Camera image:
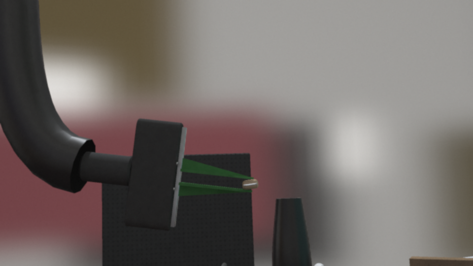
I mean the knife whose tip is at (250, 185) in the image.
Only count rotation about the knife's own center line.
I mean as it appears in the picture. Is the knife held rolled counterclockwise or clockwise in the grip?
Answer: counterclockwise
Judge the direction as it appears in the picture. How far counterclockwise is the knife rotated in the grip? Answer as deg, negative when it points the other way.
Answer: 14
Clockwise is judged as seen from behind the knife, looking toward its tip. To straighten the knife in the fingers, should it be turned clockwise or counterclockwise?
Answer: counterclockwise
